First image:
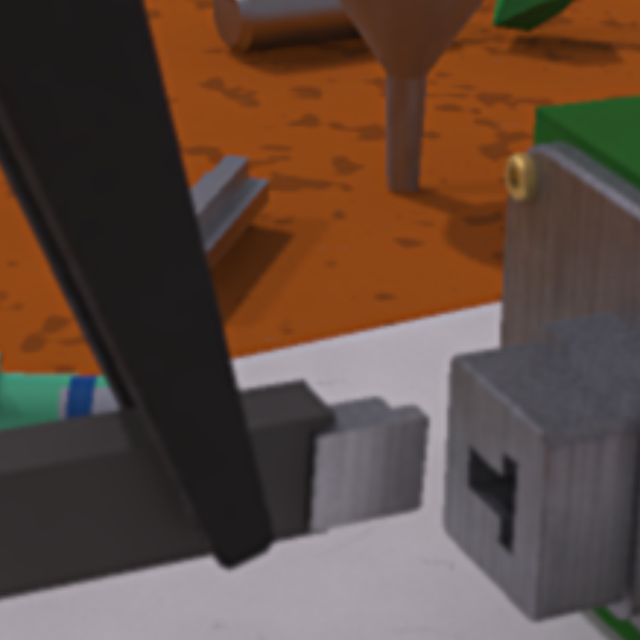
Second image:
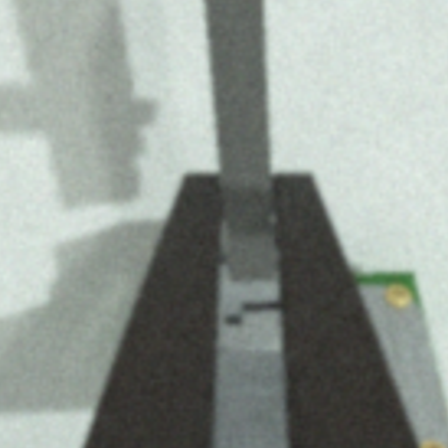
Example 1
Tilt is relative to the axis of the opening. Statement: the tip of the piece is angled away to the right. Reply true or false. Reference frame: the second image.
true
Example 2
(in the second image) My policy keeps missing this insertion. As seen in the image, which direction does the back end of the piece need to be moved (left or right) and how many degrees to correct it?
Right, 2 degrees
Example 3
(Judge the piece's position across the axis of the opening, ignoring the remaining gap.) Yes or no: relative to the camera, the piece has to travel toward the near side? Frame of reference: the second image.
No
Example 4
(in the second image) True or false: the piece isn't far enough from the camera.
True
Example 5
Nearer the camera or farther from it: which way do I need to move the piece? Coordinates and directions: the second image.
Farther from it.
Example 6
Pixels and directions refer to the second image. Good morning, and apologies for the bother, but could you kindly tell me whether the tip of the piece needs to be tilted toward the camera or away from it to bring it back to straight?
Toward
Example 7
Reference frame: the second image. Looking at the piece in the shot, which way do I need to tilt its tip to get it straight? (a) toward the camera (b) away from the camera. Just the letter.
a
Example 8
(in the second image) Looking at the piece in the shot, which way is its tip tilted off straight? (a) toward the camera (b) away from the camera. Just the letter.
b
